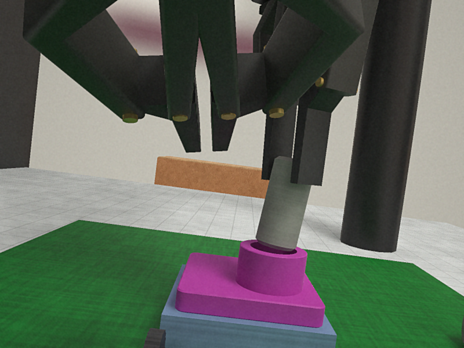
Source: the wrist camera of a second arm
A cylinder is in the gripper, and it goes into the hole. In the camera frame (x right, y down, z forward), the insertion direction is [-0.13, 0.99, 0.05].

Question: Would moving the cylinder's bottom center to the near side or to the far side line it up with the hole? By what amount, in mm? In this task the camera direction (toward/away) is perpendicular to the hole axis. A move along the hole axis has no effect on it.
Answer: Can't tell exactly from this view: probably between 4.0 mm to the near side and 7.0 mm to the far side. I'd look again from closer, or from another side.
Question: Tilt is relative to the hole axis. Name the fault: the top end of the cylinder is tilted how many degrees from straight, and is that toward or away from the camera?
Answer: 4 degrees away from the camera
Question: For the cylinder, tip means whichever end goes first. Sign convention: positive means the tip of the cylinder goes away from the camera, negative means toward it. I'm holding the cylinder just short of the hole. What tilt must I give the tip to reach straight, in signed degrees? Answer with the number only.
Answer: 4
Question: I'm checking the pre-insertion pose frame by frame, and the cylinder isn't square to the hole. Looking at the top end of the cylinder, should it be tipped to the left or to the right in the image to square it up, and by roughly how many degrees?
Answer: To the left, about 6°
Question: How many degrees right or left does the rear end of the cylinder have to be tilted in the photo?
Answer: 6° left.
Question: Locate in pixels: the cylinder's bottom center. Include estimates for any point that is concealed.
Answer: (274, 245)
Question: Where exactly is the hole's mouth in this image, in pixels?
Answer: (273, 247)
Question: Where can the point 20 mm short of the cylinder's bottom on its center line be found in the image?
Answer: (283, 211)
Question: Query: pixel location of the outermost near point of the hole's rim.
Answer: (272, 253)
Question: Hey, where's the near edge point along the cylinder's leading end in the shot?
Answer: (274, 248)
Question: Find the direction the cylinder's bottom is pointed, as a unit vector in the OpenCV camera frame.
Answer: [-0.24, 0.97, -0.01]
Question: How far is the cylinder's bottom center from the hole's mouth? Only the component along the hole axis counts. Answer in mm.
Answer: 1.4 mm
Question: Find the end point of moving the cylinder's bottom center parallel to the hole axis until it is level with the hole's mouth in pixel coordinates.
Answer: (274, 248)
